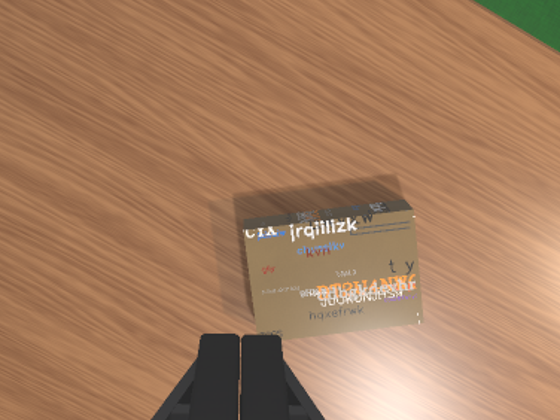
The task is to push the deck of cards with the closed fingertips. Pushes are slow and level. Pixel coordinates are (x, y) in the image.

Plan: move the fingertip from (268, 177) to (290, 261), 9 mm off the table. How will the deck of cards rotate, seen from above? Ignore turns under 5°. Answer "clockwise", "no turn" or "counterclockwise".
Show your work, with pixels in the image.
In the image, it goes mostly down.
The center of mass is at (332, 270).
The push's line passes left of the center of mass.
Pushing down, left of the center of mass, turns it counterclockwise.
Answer: counterclockwise
